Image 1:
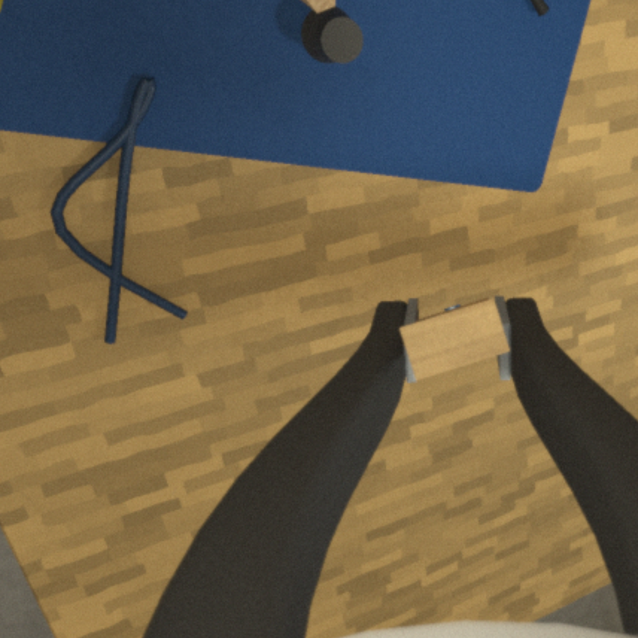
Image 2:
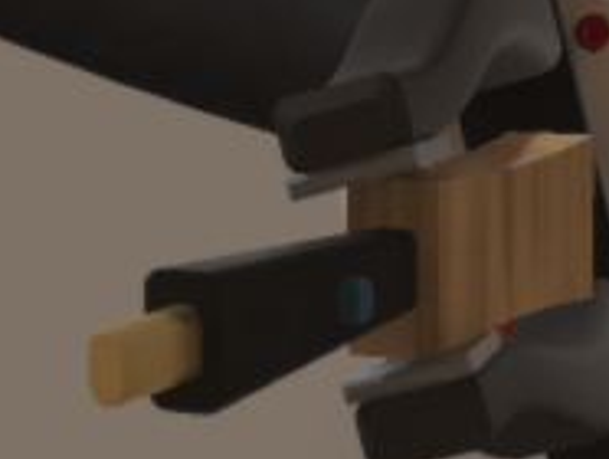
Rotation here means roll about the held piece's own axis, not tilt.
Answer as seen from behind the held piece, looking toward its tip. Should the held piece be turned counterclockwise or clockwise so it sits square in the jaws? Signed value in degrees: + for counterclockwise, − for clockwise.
-16
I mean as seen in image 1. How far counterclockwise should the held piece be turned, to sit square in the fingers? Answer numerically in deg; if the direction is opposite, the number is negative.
-16
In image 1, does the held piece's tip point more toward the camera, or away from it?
away
